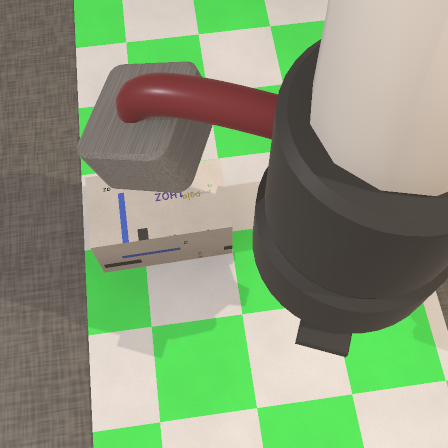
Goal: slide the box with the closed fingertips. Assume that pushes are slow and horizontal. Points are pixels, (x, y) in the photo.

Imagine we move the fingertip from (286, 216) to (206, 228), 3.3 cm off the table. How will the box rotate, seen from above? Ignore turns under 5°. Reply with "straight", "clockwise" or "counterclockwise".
clockwise
